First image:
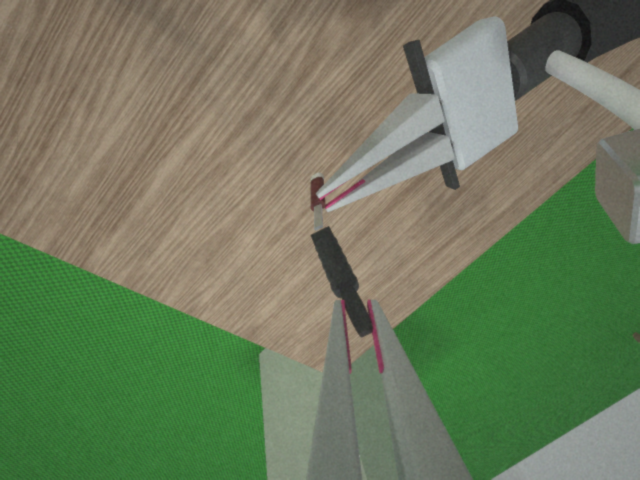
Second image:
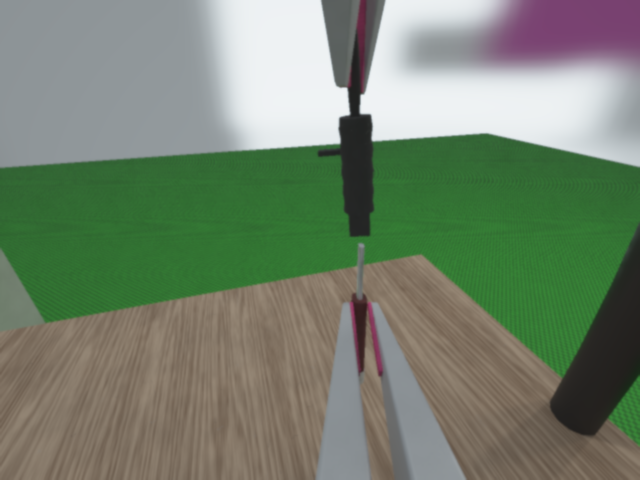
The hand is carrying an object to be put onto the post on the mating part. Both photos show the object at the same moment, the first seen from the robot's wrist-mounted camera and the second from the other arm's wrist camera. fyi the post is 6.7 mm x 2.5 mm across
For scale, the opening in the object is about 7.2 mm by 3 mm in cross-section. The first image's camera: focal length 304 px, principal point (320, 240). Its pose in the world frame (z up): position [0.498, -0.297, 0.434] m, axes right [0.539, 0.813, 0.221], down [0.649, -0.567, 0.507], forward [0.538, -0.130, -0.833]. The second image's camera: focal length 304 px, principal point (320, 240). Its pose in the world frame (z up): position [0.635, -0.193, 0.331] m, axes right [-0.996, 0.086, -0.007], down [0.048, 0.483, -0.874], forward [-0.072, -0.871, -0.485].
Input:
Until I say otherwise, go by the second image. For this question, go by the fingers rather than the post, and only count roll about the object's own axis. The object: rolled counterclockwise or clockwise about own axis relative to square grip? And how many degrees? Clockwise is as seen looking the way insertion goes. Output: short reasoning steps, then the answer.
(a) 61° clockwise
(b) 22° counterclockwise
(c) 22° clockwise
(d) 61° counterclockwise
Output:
Across its leading end, its midline runs from (349, 230) to (369, 229)
Square in the fingers, that would run from (350, 228) to (369, 231)
So it's rolled about 22° counterclockwise
Answer: b
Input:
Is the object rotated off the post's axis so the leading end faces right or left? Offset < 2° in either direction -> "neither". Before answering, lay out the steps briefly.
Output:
Leading end at (359, 230)
50 mm back along its center line: (355, 118)
If it were straight, that would be at (363, 118)
The difference has a component of 8.3 px left
At about 2.42 px/mm, that's 8.3 / 2.42 = 3.4 mm
Its back end leans asin(3.4 / 50) = 4° that way, so its leading end points right
Answer: right
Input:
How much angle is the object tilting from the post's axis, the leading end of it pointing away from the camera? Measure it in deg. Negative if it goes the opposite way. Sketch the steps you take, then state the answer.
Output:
If it were straight, the object would be seen about 76° from end-on
It's seen about 63° from end-on
Its back end leans 76 - 63 = 13° closer to the camera, so its leading end points farther from the camera
Answer: 13
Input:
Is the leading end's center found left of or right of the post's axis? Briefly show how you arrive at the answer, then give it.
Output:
Leading end at (359, 230), post at (361, 245)
Gap along the axis ≈ 8.2 mm
Pushed straight on, it lands at (359, 246)
Its miss has a component of 2.2 px left
Scale that way ≈ 2.07 px/mm
Offset = 2.2 / 2.07 = 1.1 mm
Answer: left
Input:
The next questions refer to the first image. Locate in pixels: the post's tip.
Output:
(318, 227)
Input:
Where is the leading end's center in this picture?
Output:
(322, 235)
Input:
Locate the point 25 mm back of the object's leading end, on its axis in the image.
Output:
(332, 258)
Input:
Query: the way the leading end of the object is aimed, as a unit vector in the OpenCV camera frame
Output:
[-0.25, -0.58, 0.78]
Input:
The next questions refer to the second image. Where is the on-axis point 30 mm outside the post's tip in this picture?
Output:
(363, 183)
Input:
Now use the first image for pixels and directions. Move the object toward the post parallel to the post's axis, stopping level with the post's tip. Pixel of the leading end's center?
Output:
(321, 228)
